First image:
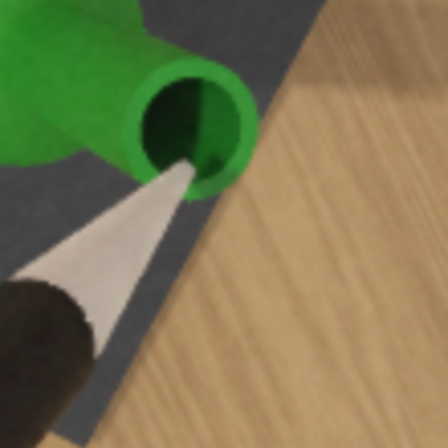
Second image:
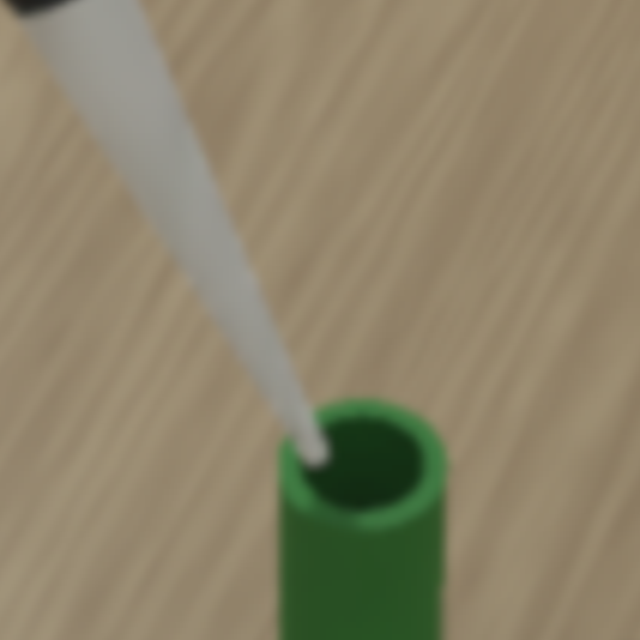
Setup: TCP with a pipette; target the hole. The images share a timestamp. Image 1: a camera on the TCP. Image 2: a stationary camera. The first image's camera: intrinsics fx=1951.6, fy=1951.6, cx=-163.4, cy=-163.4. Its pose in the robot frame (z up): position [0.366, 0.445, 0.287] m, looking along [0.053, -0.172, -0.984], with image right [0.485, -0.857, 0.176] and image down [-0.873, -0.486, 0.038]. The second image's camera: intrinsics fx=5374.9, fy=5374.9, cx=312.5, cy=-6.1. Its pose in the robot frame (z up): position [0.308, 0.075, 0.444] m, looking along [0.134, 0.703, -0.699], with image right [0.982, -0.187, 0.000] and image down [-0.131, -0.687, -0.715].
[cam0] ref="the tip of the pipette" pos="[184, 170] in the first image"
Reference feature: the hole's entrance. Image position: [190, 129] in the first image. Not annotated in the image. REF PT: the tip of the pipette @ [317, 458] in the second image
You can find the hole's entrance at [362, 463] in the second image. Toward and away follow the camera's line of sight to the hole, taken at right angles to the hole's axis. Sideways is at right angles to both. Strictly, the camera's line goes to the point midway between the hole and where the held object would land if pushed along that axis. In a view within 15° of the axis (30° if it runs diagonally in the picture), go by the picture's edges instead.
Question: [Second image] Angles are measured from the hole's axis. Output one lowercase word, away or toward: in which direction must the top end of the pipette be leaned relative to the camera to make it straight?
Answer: toward
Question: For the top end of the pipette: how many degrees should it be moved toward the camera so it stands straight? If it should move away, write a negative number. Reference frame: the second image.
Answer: +24°
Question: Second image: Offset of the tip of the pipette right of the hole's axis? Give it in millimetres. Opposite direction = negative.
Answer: -3.8
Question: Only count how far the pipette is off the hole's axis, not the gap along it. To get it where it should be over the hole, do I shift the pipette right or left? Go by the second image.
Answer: right
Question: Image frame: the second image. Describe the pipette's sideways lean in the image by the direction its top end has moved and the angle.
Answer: Left, 26°
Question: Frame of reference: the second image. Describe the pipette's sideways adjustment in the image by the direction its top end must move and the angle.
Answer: Right, 26°
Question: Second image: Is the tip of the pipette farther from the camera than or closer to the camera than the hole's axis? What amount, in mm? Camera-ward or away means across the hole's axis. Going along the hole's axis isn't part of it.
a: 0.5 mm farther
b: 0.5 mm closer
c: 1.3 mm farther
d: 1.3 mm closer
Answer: d
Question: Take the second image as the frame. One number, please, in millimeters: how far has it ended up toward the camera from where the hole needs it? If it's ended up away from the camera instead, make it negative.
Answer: +1.3 mm
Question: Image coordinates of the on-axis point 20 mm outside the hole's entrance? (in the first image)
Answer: [268, 170]
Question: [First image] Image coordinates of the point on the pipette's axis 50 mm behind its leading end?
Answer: [22, 352]
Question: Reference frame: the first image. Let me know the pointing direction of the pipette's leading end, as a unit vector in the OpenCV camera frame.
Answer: [0.41, -0.13, 0.90]
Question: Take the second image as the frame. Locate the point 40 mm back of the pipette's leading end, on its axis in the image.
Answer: [104, 57]
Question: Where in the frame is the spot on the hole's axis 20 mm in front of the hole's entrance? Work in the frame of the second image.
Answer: [364, 303]
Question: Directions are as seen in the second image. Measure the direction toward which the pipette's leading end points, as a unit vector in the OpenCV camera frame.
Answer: [0.44, 0.85, 0.31]
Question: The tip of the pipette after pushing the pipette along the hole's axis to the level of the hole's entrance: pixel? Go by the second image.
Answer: [317, 474]
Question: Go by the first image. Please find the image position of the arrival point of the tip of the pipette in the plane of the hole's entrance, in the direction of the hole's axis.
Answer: [177, 166]
